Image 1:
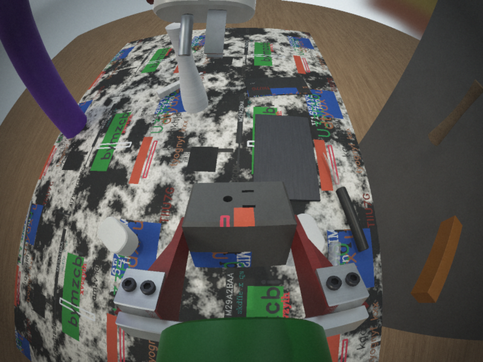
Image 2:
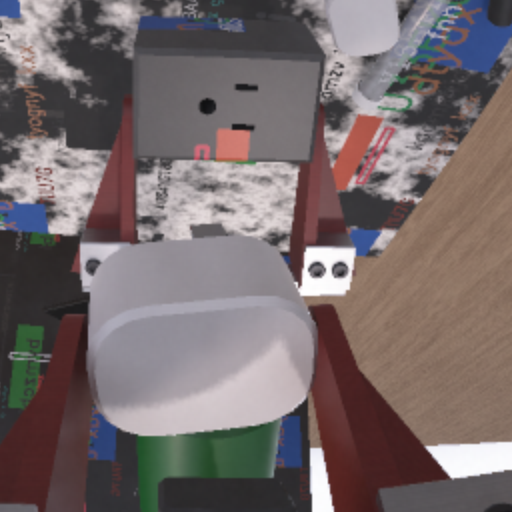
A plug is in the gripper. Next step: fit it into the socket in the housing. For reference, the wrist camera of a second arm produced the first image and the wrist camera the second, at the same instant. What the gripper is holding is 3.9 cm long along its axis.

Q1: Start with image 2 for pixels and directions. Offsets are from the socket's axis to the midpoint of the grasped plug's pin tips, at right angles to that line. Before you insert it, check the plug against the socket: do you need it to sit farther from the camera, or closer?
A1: Closer
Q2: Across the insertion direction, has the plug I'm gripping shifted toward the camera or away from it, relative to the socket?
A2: It has shifted away from the camera.
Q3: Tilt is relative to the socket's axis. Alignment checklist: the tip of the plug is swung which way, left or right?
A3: left
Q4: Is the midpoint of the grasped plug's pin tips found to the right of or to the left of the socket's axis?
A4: left
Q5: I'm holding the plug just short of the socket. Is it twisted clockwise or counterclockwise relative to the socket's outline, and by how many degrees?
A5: Counterclockwise, 4 degrees.
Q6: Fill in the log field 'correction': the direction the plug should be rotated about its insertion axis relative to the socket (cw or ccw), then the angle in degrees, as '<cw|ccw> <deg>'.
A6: cw 4
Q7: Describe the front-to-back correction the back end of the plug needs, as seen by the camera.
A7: Leaning away from the camera
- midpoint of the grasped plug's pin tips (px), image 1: x=200, y=56
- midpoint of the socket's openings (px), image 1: x=238, y=198
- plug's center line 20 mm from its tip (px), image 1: x=204, y=7
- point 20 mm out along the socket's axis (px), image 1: x=238, y=166
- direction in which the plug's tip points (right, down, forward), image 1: [-0.08, 0.87, 0.48]
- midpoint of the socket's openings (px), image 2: x=227, y=107
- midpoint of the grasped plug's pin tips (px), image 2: x=181, y=256
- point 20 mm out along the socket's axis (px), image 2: x=232, y=134
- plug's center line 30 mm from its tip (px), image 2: x=199, y=340
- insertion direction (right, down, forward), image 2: [-0.07, -0.52, 0.85]
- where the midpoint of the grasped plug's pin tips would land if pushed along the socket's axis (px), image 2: x=181, y=121
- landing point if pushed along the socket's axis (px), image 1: x=213, y=205
